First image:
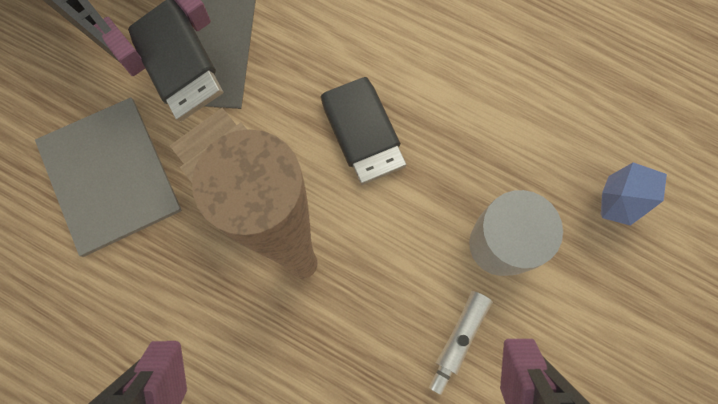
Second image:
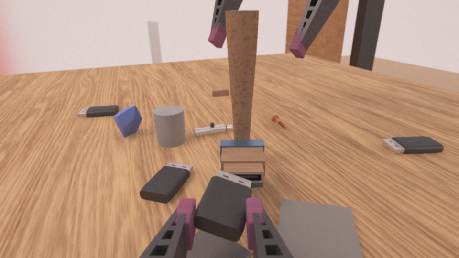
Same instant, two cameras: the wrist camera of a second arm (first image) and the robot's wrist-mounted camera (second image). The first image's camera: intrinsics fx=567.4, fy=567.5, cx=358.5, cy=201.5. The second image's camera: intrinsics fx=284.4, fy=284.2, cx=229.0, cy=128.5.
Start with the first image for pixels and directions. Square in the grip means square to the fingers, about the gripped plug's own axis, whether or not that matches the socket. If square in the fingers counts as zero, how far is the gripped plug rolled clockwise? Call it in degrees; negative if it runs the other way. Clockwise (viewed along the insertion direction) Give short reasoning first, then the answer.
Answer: Across its tip, its midline runs from (178, 120) to (221, 91)
Square in the fingers, that would run from (175, 118) to (224, 94)
So it's rolled about 16° clockwise
So: +16
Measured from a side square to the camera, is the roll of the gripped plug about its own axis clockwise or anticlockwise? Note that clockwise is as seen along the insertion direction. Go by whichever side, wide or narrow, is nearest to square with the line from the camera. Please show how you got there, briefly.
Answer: Across its tip, its midline runs from (178, 120) to (221, 91)
Square to the camera, that would run from (174, 118) to (224, 94)
So it's rolled about 19° clockwise
So: Clockwise
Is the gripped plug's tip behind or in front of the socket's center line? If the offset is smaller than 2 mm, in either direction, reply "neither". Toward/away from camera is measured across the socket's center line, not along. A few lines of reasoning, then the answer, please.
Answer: The first image: tip at (199, 106), socket at (198, 130)
The second image: tip at (233, 177), socket at (243, 177)
Let g be the gap along the axis, d the offset away from the first image's camera, and s the offset to the right in the first image
s ≈ 6.5 mm
In the first image it looks 7.4 mm out along the axis: 0.9 g - 0.44 d + 0.01 s = 7.4
In the second image it looks -0.1 mm out along the axis: 0.55 g + 0.83 d - 0.07 s = -0.1
Solving: g = 6.3 mm, d = -3.8 mm
So: In front
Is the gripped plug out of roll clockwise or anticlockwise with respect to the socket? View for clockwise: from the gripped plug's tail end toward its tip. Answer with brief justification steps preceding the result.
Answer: Across its tip, its midline runs from (178, 120) to (221, 91)
Matched to the socket, that would run from (175, 118) to (224, 94)
So it's rolled about 16° clockwise
So: Clockwise
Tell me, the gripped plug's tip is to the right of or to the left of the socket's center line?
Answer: Right
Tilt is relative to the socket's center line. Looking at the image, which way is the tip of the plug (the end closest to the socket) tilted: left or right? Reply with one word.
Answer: left
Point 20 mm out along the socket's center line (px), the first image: (171, 95)
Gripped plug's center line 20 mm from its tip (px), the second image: (227, 196)
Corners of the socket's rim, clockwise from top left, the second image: (226, 174), (261, 174), (261, 180), (226, 180)
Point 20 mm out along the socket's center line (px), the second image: (244, 196)
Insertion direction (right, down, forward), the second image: [0.01, -0.40, 0.92]
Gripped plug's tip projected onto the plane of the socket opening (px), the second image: (233, 172)
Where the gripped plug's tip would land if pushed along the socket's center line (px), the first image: (209, 117)
